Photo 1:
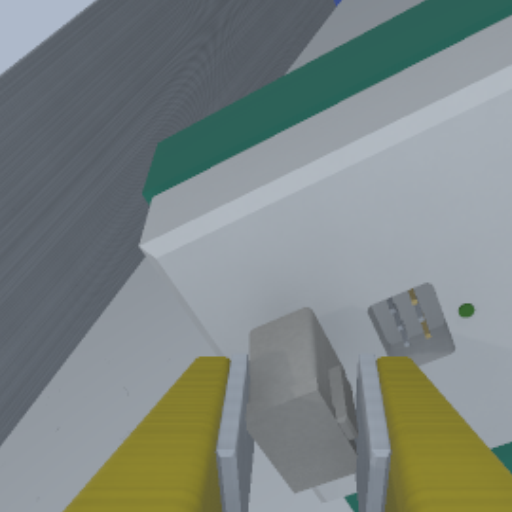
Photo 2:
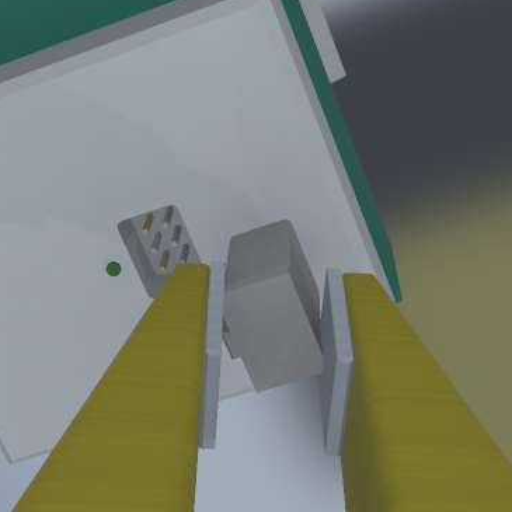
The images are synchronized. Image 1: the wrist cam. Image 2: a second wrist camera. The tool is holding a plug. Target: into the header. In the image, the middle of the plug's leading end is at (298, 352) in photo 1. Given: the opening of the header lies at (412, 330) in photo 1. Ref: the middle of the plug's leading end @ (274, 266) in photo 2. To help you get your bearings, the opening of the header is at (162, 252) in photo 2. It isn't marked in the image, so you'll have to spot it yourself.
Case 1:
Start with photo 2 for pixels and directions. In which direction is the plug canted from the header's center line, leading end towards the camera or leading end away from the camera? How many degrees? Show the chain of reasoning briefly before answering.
If it were straight, the plug would be seen about 27° from end-on
It's seen about 27° from end-on
Its rear end leans 27 - 27 = 0°
Final answer: 0 deg
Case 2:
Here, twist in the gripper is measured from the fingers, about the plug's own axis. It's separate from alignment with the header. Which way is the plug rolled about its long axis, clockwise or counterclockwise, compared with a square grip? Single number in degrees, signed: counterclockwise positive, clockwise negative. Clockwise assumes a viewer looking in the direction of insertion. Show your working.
Across its leading end, its midline runs from (244, 275) to (305, 256)
Square in the fingers, that would run from (242, 263) to (307, 268)
So it's rolled about 25° counterclockwise
Final answer: 25
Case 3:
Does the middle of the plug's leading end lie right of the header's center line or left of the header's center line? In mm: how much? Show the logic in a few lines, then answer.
Leading end at (274, 266), header at (162, 252)
Gap along the axis ≈ 2.9 mm
Pushed straight in, it lands at (275, 256)
Its miss has a component of 111.8 px right
Scale that way ≈ 7.47 px/mm
Offset = 111.8 / 7.47 = 15.0 mm
Final answer: 15.0 mm right
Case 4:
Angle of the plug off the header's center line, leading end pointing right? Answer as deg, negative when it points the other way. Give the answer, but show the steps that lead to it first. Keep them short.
Leading end at (274, 266)
10 mm back along its center line: (273, 304)
If it were straight, that would be at (273, 304)
The difference has a component of 0.2 px right
At about 8.24 px/mm, that's 0.2 / 8.24 = 0.0 mm
Its rear end leans asin(0.0 / 10) = 0° that way
Final answer: 0
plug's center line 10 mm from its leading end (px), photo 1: (302, 404)
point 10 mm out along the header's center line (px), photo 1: (427, 379)
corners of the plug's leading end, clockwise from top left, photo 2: (227, 236), (289, 216), (321, 295), (260, 314)
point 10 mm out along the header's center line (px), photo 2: (152, 288)
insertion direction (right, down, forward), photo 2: [0.05, -0.30, 0.95]
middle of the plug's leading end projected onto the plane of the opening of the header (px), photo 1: (297, 338)
